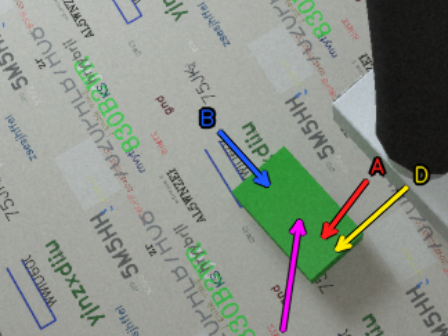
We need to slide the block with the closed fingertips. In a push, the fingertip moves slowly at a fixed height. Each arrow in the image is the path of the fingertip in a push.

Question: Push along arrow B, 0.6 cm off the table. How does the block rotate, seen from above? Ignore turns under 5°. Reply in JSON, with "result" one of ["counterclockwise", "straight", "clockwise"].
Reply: {"result": "straight"}
